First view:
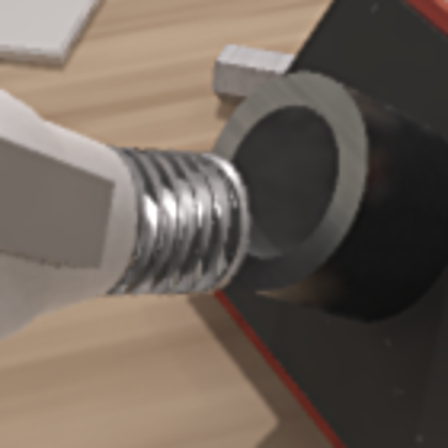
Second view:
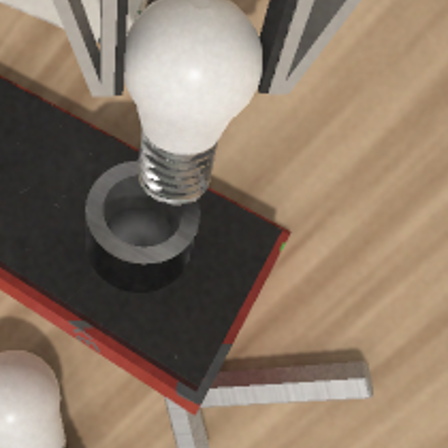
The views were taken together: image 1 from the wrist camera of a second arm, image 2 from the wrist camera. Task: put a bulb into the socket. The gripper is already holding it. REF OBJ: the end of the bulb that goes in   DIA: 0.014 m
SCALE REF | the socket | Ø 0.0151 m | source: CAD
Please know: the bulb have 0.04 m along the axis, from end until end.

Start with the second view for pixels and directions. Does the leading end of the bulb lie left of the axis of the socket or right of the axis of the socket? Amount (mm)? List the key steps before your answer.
Leading end at (173, 178), socket at (142, 209)
Gap along the axis ≈ 2.9 mm
Pushed straight in, it lands at (171, 185)
Its miss has a component of 24.3 px right
Scale that way ≈ 5.24 px/mm
Offset = 24.3 / 5.24 = 4.6 mm
=> 4.6 mm right
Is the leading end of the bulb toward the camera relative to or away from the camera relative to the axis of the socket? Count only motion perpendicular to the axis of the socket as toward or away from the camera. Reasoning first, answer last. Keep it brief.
The second view: leading end at (173, 178), socket at (142, 209)
The first view: leading end at (205, 223), socket at (279, 180)
Let g be the gap along the axis, d the offset away from the second view's camera, and s the offset to the right in the second view
s ≈ 4.6 mm
In the second view it looks 6.7 mm out along the axis: 0.45 g + 0.89 d - 0.03 s = 6.7
In the first view it looks 5.1 mm out along the axis: 0.72 g - 0.03 d + 0.69 s = 5.1
Solving: g = 2.9 mm, d = 6.2 mm
=> Away
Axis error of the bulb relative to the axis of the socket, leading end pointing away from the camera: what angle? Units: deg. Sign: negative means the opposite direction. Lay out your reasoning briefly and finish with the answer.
Leading end at (173, 178)
30 mm back along its center line: (192, 55)
If it were straight, that would be at (191, 85)
The difference has a component of 32.7 px away from the camera
At about 4.92 px/mm, that's 32.7 / 4.92 = 6.6 mm
Its back end leans asin(6.6 / 30) = 13° that way, so its leading end points toward the camera
=> -13
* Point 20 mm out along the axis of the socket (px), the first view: (122, 119)
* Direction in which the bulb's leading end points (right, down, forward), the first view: [0.70, 0.05, 0.71]
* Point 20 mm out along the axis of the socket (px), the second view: (150, 156)
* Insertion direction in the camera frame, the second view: [-0.02, 0.57, 0.82]
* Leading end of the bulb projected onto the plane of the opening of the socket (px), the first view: (226, 230)
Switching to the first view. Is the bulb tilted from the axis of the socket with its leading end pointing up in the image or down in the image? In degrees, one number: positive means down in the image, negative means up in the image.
-13
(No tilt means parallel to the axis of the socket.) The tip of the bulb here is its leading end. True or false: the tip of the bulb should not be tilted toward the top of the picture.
True
